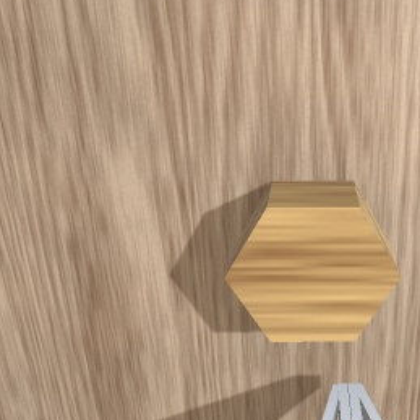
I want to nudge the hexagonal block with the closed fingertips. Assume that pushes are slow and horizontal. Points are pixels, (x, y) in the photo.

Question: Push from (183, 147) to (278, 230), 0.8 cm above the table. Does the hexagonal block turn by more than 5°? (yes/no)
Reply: no
